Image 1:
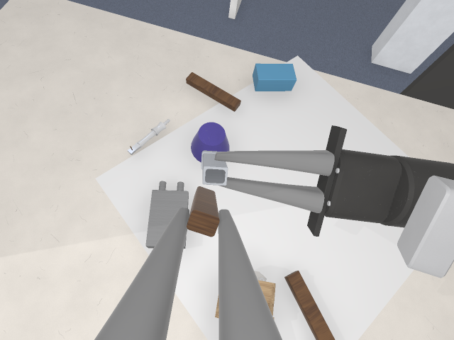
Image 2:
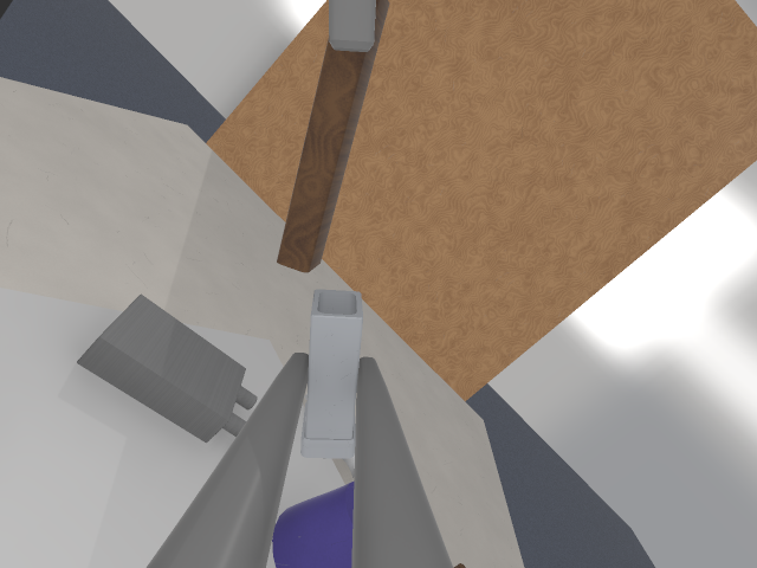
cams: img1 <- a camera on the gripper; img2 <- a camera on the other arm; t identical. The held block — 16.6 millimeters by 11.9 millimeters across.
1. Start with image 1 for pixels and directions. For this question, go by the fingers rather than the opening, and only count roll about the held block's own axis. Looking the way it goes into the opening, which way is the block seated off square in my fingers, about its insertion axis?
Clockwise
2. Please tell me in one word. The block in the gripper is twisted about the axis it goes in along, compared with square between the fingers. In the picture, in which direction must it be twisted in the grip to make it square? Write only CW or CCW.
CCW
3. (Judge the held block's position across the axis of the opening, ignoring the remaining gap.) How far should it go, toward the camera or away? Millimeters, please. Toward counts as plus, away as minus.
+13 mm
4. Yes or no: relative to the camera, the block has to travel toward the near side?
Yes
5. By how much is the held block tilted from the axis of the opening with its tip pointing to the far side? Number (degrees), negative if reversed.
11
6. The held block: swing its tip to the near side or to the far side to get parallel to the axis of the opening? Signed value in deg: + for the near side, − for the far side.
11
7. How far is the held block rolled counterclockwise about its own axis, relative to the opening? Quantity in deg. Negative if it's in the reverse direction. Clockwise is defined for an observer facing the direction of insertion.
-16
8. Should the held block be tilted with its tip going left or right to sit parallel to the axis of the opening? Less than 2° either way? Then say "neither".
neither
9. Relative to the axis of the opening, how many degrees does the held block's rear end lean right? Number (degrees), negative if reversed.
0
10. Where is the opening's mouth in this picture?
(215, 176)
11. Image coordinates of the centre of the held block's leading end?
(204, 194)
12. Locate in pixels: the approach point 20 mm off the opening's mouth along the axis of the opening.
(216, 183)
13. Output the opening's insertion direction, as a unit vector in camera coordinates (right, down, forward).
[-0.09, -0.29, 0.95]
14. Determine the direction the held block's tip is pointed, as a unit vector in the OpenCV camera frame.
[-0.07, -0.09, 0.99]
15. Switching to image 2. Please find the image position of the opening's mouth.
(337, 302)
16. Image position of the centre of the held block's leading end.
(299, 262)
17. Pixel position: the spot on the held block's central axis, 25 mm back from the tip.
(316, 194)
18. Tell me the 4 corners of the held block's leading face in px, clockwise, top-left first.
(274, 262), (292, 252), (322, 262), (307, 274)
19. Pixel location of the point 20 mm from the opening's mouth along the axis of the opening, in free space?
(341, 247)
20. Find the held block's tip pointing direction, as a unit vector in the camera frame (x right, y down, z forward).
[-0.29, 0.90, 0.32]
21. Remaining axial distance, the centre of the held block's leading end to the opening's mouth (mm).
11 mm
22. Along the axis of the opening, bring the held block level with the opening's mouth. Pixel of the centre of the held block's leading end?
(298, 290)
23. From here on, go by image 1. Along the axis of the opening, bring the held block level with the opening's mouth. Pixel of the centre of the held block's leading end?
(204, 190)
